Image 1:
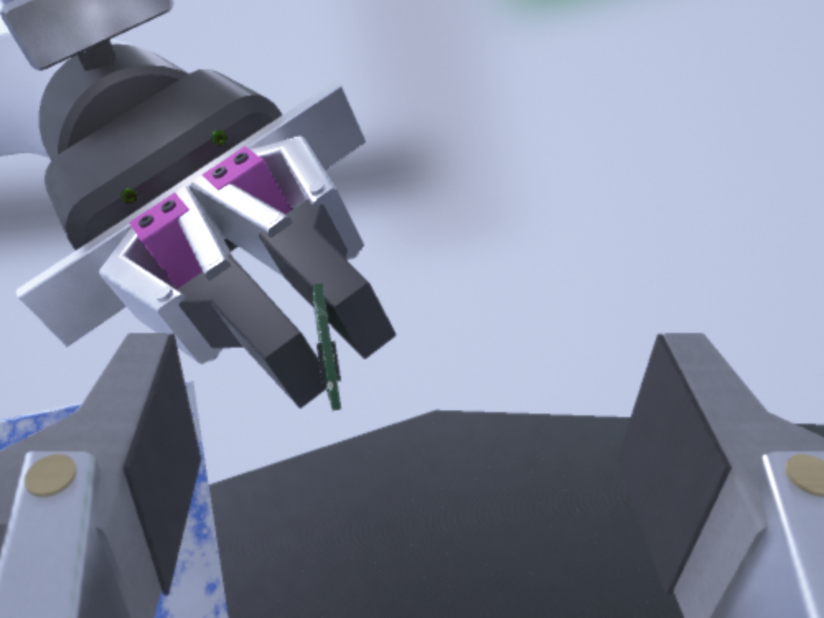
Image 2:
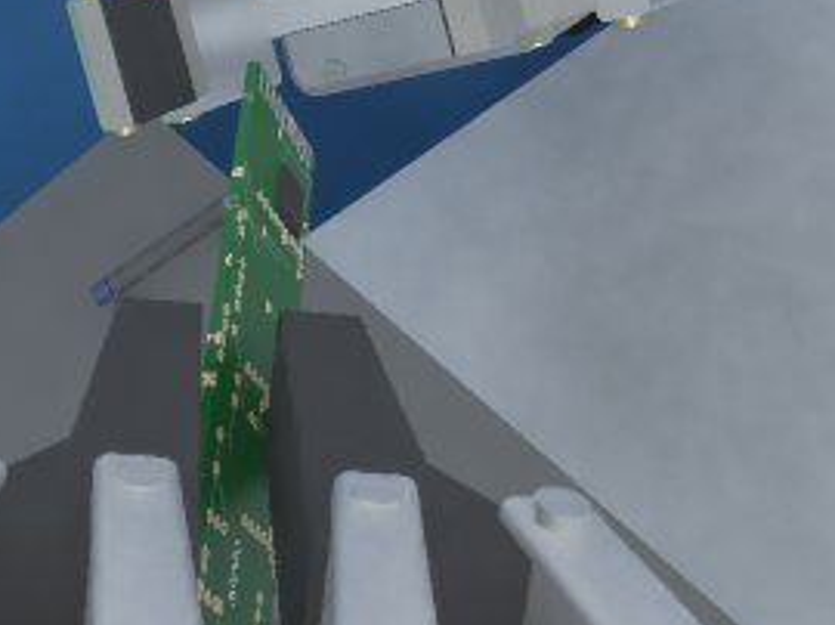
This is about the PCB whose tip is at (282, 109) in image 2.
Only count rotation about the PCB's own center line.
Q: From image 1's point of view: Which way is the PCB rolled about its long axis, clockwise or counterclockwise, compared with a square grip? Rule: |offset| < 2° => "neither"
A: clockwise

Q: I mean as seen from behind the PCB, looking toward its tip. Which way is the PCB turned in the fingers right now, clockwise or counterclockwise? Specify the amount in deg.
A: counterclockwise, 28°

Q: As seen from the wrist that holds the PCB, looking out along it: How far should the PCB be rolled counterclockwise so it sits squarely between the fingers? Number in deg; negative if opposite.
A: -28
